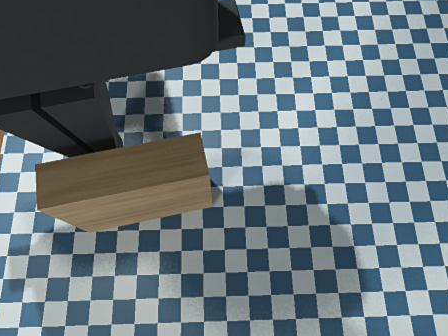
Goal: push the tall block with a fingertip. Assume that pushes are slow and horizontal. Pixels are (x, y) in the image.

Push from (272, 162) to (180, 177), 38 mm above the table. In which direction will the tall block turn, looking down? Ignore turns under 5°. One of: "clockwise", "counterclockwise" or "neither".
neither
